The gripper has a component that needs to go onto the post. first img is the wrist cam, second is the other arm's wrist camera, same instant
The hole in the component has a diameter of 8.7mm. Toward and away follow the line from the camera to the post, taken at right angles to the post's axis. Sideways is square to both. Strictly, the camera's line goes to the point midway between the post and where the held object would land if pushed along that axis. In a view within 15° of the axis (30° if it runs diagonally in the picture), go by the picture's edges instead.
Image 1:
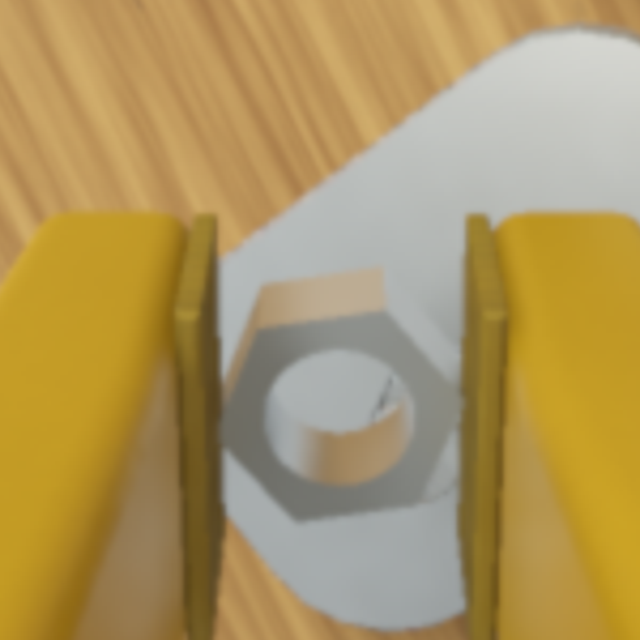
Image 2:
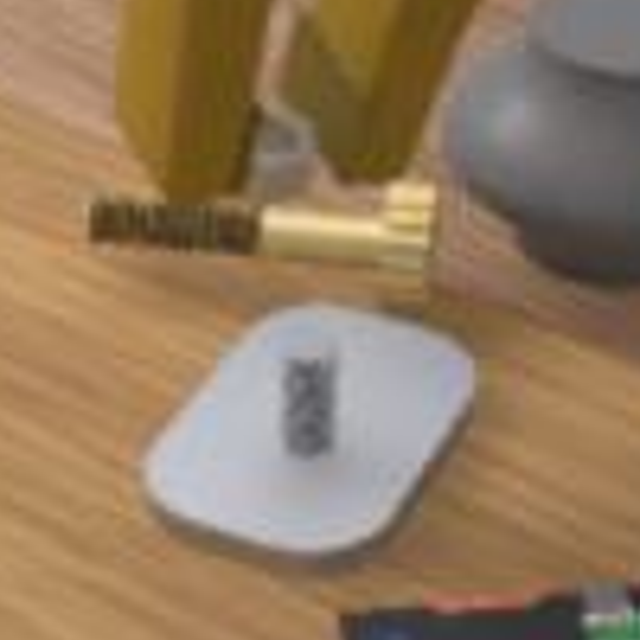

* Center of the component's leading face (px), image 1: [339, 368]
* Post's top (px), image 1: [411, 455]
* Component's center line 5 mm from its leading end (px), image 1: [339, 405]
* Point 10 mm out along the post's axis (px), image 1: [391, 503]
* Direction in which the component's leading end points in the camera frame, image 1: [0.00, -0.37, 0.93]
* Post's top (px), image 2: [308, 344]
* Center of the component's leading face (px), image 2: [255, 175]
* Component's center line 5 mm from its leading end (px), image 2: [263, 145]
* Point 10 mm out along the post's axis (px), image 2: [309, 283]
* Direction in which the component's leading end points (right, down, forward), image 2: [-0.23, 0.72, 0.66]
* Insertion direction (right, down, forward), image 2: [-0.01, 0.78, 0.63]
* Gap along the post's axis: 20.0 mm
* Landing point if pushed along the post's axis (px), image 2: [256, 299]
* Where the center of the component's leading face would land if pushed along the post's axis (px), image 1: [387, 290]
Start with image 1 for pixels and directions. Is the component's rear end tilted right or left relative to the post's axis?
Right
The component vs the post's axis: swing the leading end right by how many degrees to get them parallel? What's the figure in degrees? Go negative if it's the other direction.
12
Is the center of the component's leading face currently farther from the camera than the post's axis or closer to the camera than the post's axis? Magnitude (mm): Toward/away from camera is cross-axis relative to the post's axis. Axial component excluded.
Closer, 10.4 mm
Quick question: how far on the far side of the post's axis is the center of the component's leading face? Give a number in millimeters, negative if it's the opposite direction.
-10.4
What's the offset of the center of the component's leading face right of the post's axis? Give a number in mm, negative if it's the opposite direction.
-6.8
